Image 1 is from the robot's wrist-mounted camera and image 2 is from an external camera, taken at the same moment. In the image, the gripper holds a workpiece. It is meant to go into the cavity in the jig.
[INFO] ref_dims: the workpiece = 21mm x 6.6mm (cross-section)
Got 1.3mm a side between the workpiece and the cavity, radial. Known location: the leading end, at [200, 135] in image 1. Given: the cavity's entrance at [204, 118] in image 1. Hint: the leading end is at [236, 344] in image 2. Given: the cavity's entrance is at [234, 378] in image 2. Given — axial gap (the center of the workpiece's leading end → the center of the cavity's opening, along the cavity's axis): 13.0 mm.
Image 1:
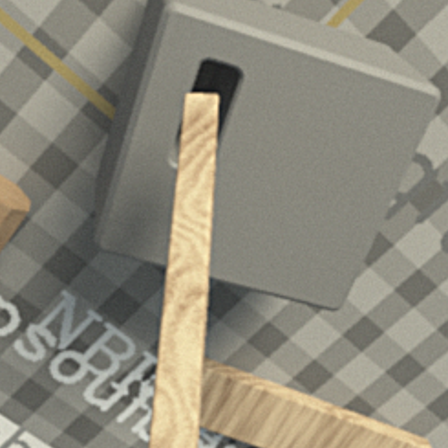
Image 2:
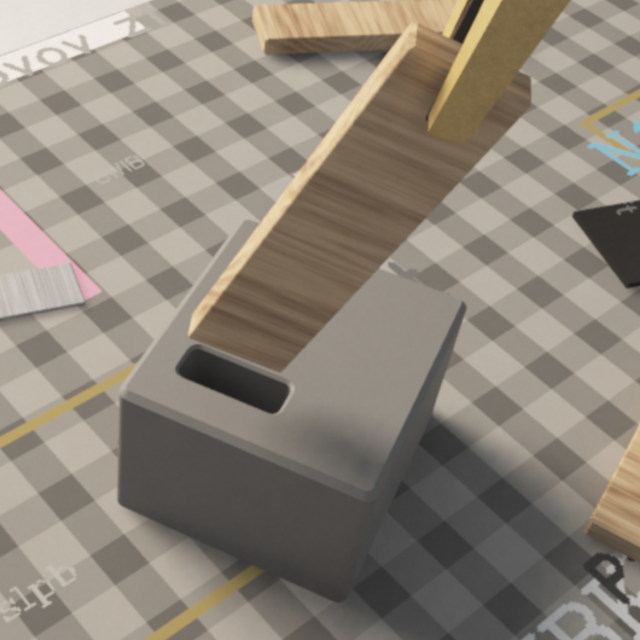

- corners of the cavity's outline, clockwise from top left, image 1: [202, 58], [243, 71], [207, 173], [168, 162]
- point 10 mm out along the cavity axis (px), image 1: [209, 132]
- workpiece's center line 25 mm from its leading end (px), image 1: [193, 220]
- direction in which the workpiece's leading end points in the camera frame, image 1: [0.07, -0.77, 0.63]
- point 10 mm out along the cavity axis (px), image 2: [238, 347]
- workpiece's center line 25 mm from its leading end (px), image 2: [289, 280]
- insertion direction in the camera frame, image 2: [-0.08, 0.67, 0.74]
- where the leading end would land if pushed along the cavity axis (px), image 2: [230, 385]
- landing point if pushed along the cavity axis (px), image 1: [195, 115]
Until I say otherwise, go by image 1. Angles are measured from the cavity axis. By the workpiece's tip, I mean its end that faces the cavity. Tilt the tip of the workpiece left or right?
Left
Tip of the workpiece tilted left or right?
Right
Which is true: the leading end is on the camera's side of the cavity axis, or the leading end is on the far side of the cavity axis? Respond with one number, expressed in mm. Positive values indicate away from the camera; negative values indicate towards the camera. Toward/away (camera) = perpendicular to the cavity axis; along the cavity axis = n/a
-1.2
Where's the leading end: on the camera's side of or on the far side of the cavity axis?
camera's side
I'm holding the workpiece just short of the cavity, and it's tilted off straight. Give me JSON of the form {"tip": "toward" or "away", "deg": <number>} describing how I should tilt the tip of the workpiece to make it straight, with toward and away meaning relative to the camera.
{"tip": "away", "deg": 17}
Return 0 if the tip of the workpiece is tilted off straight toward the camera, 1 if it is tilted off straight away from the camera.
0
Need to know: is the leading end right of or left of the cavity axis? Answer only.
left
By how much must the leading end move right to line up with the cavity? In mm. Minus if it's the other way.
1.9
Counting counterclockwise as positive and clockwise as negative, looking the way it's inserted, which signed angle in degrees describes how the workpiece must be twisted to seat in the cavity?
-18°
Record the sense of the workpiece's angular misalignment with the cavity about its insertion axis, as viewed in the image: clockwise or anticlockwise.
anticlockwise
